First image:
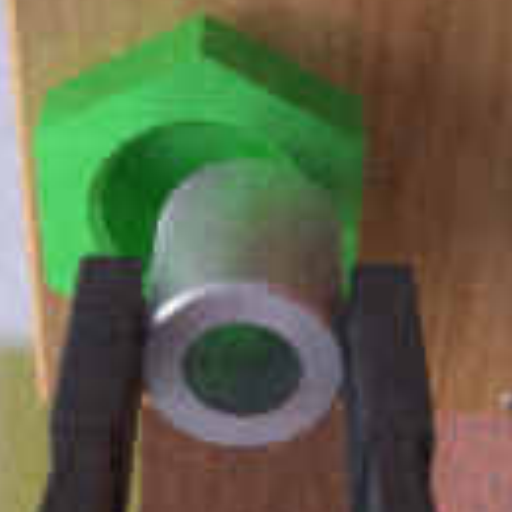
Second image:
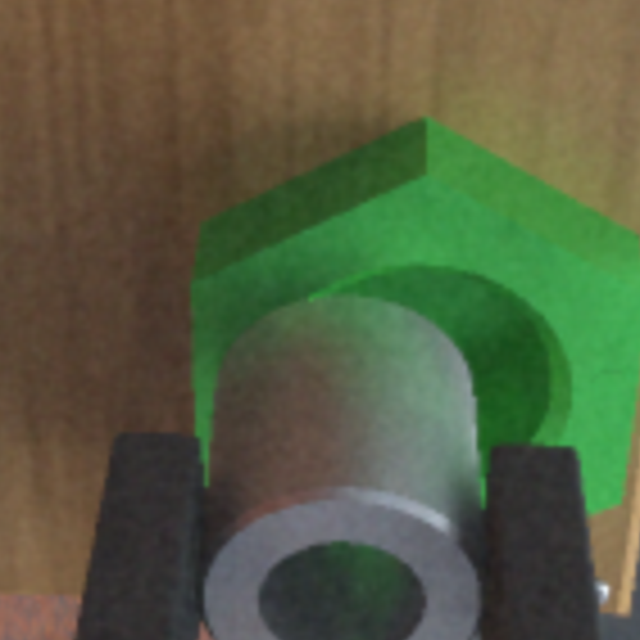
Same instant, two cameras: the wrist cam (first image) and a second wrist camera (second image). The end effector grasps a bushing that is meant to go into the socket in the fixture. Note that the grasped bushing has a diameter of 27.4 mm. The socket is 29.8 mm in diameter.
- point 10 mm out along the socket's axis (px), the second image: (415, 453)
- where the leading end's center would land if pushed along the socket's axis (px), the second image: (343, 384)
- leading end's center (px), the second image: (343, 400)
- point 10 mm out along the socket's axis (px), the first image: (196, 258)
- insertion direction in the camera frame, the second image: [0.04, -0.59, 0.80]
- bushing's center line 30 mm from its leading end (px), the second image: (341, 597)
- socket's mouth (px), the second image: (414, 397)

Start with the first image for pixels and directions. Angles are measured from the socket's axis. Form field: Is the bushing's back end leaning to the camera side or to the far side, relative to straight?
The back end leans 2° to the camera side.

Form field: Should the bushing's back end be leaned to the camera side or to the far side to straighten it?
The back end should be leaned 2° to the far side.

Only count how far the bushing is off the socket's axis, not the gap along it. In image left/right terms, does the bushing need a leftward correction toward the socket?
Yes
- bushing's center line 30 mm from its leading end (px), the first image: (242, 367)
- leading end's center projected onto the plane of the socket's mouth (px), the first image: (250, 227)

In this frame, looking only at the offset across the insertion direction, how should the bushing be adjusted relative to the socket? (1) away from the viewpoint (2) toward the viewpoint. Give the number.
2

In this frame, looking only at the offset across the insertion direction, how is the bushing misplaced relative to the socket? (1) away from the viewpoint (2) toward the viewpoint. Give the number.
1
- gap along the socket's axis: 3 mm
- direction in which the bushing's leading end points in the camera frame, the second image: [0.02, -0.63, 0.78]
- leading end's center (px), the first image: (249, 239)
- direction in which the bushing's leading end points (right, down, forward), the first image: [0.05, -0.56, 0.83]
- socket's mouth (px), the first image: (199, 217)
